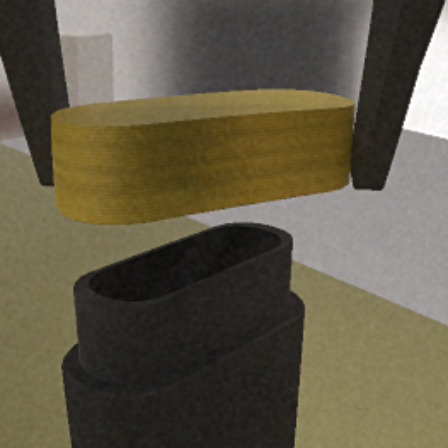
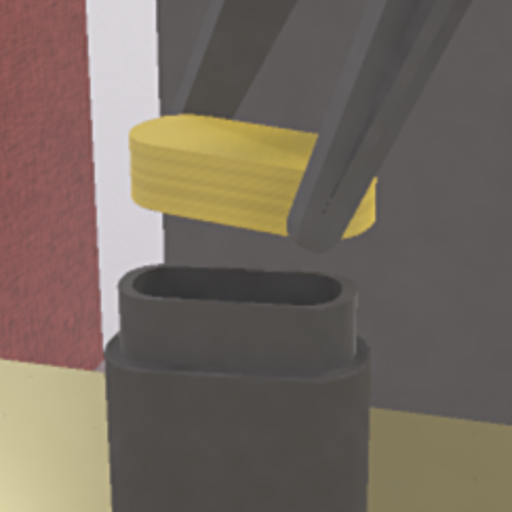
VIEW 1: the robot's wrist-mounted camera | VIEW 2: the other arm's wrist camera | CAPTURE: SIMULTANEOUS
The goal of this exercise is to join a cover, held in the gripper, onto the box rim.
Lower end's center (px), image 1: (211, 188)
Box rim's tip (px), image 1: (191, 258)
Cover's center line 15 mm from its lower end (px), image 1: (212, 104)
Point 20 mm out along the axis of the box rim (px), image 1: (191, 156)
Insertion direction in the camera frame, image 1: [-0.02, 0.90, 0.43]
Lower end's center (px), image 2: (251, 207)
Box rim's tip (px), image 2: (238, 285)
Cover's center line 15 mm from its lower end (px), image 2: (251, 141)
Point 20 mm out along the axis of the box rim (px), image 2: (237, 198)
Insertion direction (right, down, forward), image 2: [-0.05, 0.95, 0.32]
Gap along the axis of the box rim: 16 mm
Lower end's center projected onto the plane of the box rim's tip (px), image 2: (252, 273)
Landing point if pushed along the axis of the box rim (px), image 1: (211, 270)
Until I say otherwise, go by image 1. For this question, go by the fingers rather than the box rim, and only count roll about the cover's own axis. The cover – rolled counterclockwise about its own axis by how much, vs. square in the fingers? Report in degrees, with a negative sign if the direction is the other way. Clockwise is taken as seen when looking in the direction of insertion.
31
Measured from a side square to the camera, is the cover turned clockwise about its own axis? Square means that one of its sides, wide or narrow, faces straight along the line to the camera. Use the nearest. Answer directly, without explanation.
No
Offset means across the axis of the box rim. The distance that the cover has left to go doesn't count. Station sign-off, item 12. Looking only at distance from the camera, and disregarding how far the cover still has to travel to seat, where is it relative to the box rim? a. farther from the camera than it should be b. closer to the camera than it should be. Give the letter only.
b
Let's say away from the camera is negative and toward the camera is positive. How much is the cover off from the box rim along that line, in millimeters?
+6 mm
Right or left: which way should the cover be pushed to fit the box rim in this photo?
It should be pushed to the left.
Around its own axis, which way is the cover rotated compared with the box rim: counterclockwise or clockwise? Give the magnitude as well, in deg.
Clockwise, 18 degrees
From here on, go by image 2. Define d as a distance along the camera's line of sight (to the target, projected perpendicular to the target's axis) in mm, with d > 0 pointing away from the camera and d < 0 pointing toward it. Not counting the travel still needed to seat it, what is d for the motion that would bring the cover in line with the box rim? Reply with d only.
-6
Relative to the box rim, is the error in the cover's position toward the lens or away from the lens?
Away from the lens
